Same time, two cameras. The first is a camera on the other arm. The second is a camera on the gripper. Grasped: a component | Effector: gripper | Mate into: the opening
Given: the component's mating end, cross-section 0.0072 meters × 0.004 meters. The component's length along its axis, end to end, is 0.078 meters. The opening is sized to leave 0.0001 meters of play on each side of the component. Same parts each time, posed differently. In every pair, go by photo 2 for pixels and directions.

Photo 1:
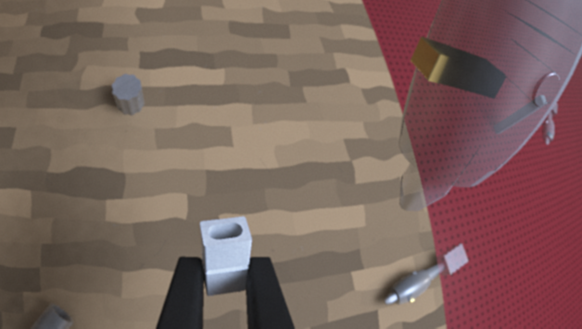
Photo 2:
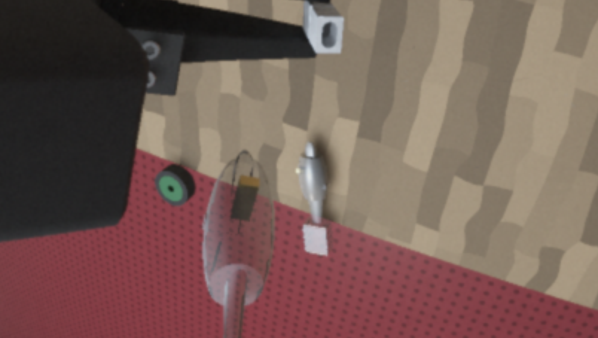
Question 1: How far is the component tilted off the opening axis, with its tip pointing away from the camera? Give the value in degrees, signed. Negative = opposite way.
-6
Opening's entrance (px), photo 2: (329, 35)

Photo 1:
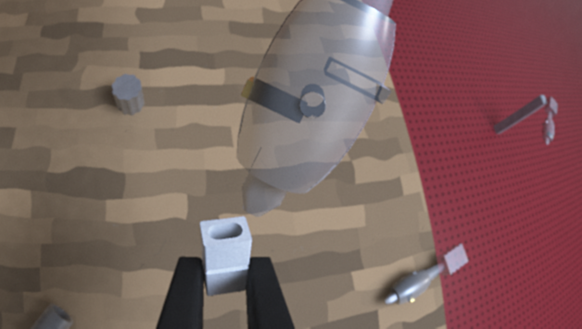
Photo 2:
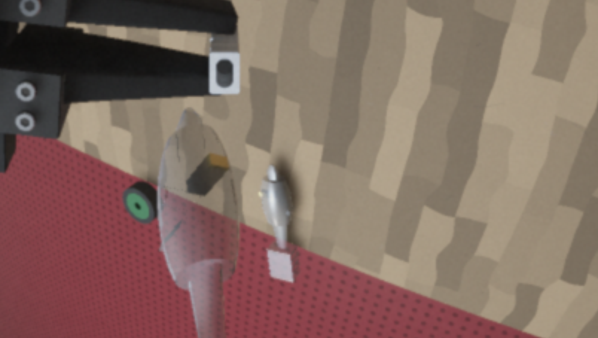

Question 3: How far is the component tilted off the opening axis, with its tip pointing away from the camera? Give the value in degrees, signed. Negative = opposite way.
-22
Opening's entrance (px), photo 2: (224, 73)
